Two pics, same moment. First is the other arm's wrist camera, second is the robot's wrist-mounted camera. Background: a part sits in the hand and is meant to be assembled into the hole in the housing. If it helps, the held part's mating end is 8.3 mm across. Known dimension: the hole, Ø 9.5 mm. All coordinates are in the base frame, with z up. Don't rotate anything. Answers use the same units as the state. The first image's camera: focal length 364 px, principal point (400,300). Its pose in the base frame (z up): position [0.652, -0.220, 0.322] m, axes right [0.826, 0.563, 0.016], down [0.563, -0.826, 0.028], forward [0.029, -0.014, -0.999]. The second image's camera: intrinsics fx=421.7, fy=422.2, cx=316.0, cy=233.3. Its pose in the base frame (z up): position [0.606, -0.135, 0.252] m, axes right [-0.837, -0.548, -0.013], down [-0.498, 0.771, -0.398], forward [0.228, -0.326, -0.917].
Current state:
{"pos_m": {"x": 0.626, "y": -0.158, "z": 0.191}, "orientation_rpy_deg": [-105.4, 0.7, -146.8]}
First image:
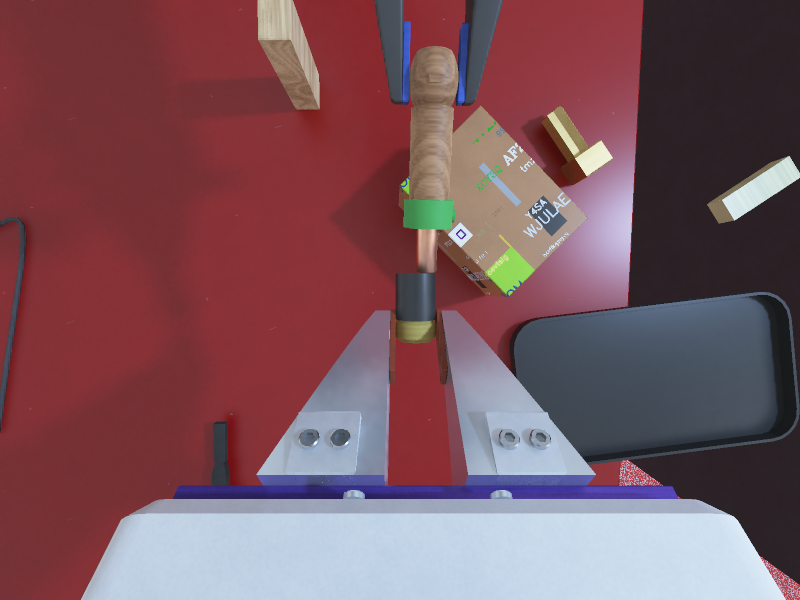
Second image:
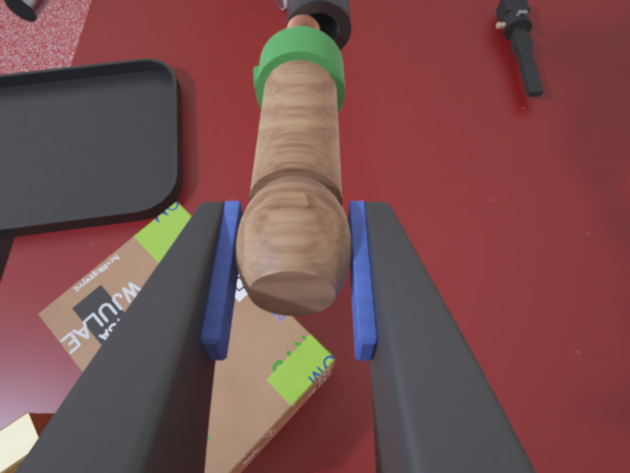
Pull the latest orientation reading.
[-105.4, 0.7, -146.8]
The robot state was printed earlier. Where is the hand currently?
{"x": 0.626, "y": -0.158, "z": 0.191}
